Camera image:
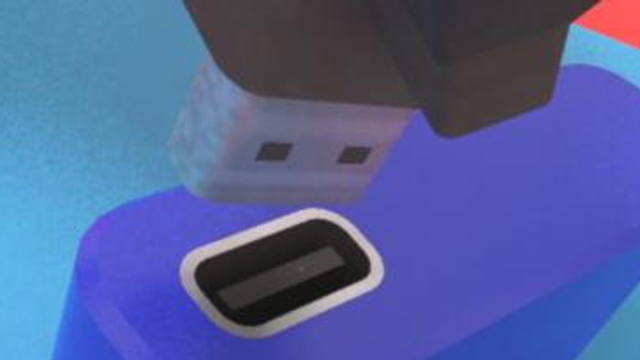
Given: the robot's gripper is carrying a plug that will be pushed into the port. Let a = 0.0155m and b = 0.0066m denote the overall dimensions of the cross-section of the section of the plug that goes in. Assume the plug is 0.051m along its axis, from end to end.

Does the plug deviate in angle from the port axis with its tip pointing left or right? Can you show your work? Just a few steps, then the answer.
Tip at [267, 173]
10 mm back along its center line: [324, 65]
If it were straight, that would be at [312, 63]
The difference has a component of 12.3 px right
At about 15.25 px/mm, that's 12.3 / 15.25 = 0.8 mm
Its tail end leans asin(0.8 / 10) = 5° that way, so its tip points left
=> Left
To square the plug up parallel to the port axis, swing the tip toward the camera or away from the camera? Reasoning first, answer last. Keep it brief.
Tip at [267, 173]
10 mm back along its center line: [324, 65]
If it were straight, that would be at [312, 63]
The difference has a component of 4.6 px away from the camera
At about 8.64 px/mm, that's 4.6 / 8.64 = 0.5 mm
Its tail end leans asin(0.5 / 10) = 3° that way, so its tip points toward the camera
=> Away
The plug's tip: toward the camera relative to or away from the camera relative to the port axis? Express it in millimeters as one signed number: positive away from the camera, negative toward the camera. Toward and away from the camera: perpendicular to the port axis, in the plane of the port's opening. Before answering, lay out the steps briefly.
Tip at [267, 173], port at [286, 270]
Gap along the axis ≈ 7.3 mm
Pushed straight in, it lands at [239, 241]
Its miss has a component of 5.8 px away from the camera
Scale that way ≈ 8.7 px/mm
Offset = 5.8 / 8.7 = 0.7 mm
=> +0.7
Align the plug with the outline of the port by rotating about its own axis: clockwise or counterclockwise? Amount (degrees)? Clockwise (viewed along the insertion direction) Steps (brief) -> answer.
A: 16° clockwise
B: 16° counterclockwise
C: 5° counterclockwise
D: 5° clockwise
Across its tip, its midline runs from [173, 170] to [351, 175]
Matched to the port, that would run from [188, 193] to [337, 155]
So it's rolled about 16° clockwise
=> B
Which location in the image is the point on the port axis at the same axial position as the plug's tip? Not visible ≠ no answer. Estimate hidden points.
[317, 204]
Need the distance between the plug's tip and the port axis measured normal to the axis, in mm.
4.3 mm
